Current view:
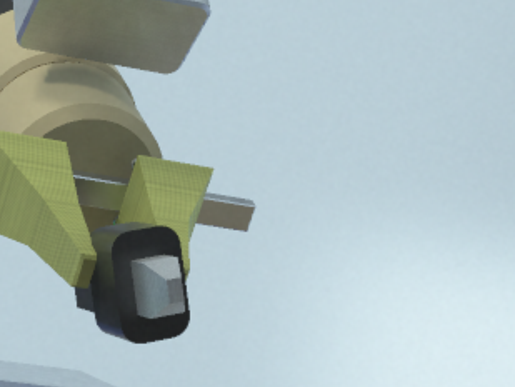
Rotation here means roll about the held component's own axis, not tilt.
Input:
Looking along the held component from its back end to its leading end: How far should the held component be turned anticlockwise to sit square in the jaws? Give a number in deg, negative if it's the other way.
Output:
18
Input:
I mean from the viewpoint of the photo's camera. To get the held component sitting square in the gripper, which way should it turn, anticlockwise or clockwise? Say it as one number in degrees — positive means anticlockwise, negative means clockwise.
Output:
-18
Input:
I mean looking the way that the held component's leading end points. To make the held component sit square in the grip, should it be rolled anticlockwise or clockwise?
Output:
Anticlockwise
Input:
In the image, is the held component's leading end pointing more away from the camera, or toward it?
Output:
Toward
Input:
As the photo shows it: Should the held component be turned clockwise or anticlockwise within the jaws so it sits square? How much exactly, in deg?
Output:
18° clockwise
